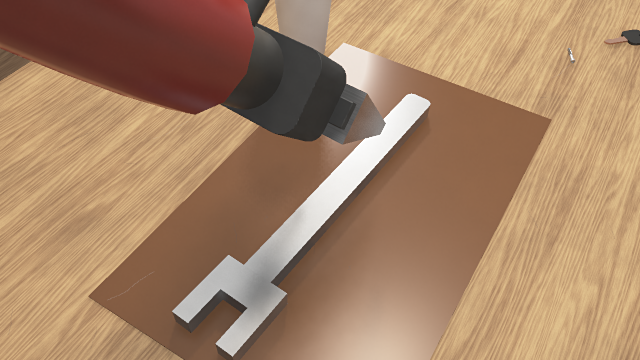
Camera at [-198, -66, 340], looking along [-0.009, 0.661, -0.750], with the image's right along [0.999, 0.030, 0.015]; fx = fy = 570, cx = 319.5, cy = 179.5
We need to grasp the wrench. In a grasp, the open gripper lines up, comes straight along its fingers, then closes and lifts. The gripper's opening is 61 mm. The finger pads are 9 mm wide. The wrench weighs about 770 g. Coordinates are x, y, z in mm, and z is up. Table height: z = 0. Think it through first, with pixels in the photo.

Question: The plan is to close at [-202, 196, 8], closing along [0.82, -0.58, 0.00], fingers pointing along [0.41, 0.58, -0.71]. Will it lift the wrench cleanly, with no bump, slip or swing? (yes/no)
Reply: Open fingertips: [286, 191] and [351, 230]
Their height above the table: 8 mm
Way in: clear.
The fingers overlap it by 12 mm from their tips.
Width at the pads: 23 mm
Once gripped, the pads press on it head-on.
Weight: about 770 g
Center of mass: [320, 210]
The pads can hold that.
Answer: yes
